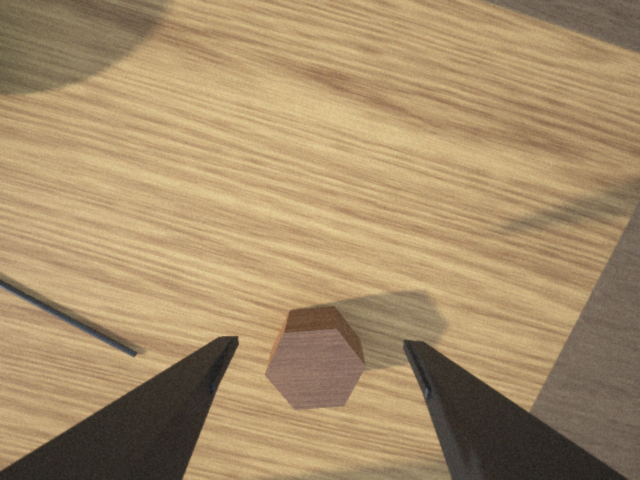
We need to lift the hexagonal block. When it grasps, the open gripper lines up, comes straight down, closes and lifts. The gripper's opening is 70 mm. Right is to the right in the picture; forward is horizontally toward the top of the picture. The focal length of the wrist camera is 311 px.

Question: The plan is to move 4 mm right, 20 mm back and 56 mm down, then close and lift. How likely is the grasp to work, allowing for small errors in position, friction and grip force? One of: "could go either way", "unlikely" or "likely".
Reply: could go either way
